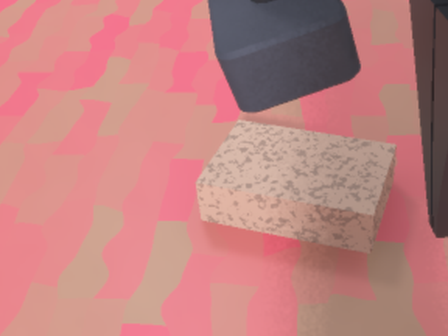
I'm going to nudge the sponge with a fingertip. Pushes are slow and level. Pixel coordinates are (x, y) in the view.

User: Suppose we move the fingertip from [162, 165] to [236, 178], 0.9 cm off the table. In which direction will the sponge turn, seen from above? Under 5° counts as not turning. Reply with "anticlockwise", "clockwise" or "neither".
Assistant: neither

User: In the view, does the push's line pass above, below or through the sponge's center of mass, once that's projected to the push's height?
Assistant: Through it

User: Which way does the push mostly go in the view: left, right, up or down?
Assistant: right
